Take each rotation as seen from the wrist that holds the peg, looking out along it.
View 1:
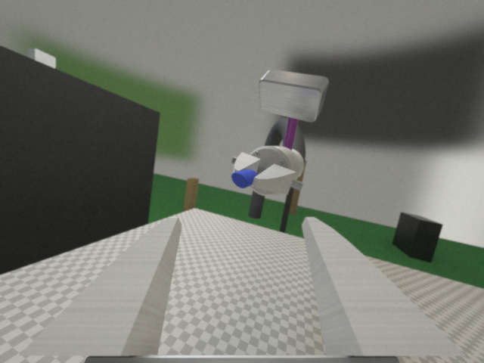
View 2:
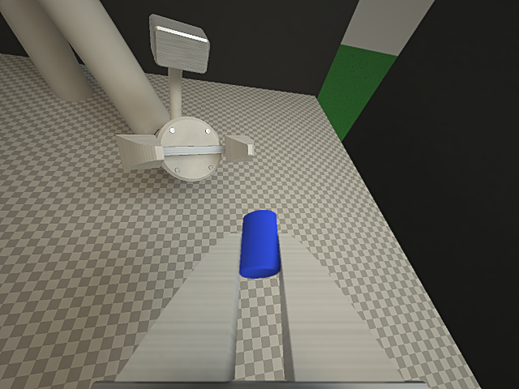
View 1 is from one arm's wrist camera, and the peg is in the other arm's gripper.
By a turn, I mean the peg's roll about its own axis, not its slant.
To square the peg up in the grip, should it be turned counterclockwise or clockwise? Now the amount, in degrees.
Clockwise, 18°
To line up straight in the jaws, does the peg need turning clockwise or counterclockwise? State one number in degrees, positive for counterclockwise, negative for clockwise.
-18
